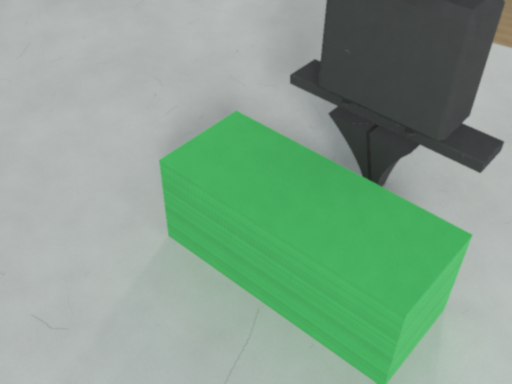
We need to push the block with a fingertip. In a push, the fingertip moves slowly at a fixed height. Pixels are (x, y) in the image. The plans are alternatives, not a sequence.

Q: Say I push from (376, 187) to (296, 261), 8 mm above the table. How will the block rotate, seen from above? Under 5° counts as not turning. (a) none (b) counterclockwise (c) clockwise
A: a

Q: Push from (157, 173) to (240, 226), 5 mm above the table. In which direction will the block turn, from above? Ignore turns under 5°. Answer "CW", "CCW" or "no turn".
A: no turn

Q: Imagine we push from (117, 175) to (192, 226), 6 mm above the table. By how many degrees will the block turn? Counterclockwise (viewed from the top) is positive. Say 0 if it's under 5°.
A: 0

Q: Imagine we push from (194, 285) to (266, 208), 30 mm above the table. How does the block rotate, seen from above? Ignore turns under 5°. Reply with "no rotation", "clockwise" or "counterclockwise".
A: clockwise

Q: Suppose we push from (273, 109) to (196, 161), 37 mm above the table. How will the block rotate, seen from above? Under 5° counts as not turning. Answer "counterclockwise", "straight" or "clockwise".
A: counterclockwise
